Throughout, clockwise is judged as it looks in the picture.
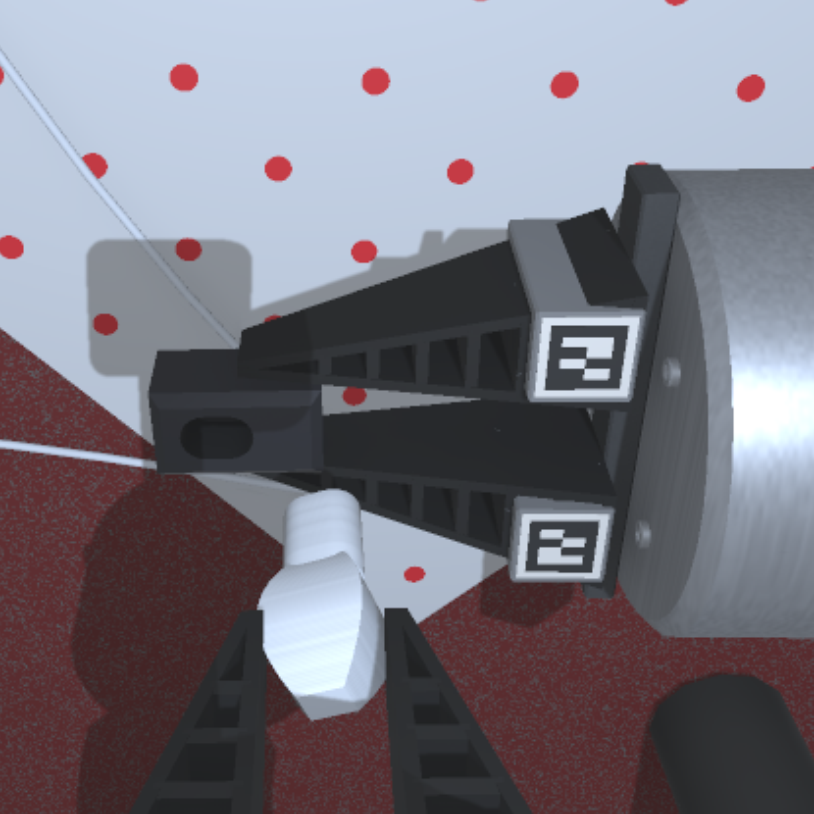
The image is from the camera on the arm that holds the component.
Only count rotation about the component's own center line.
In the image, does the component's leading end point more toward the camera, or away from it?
Away

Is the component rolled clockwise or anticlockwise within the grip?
Anticlockwise

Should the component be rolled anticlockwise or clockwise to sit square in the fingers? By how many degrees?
Clockwise, 19°
